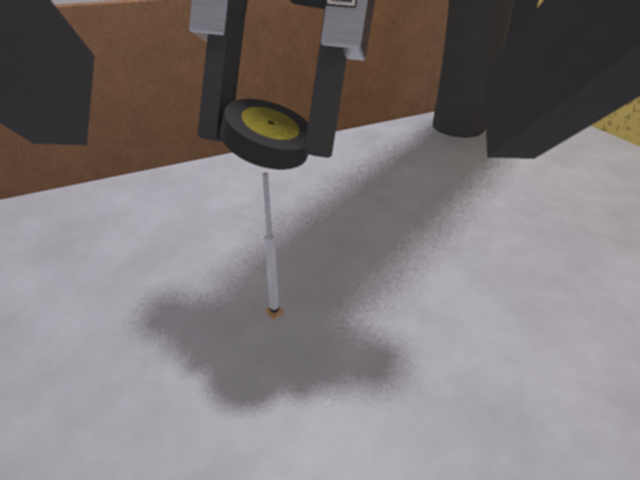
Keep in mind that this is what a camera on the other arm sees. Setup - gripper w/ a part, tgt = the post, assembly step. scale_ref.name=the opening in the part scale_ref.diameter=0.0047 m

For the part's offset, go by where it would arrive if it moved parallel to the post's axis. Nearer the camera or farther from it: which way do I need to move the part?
Nearer the camera.
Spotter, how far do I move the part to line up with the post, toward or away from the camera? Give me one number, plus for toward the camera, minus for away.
+2.5 mm
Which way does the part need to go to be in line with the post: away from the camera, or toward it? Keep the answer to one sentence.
It needs to go toward the camera.
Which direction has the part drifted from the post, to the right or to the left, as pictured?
It has drifted to the right.
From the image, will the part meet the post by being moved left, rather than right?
Yes
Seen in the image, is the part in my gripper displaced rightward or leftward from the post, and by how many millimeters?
Rightward, 1.2 mm
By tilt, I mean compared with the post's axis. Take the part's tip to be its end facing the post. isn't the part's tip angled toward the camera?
no
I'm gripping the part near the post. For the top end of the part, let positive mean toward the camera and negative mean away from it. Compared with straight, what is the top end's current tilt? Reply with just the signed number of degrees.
5.9
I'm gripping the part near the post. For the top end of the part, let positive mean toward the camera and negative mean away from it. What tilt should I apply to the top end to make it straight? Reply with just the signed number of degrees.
-5.9
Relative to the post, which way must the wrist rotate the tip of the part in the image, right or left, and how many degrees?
Right, 17.0 degrees
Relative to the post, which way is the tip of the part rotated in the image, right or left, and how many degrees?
Left, 17.0 degrees
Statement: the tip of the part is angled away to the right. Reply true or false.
false
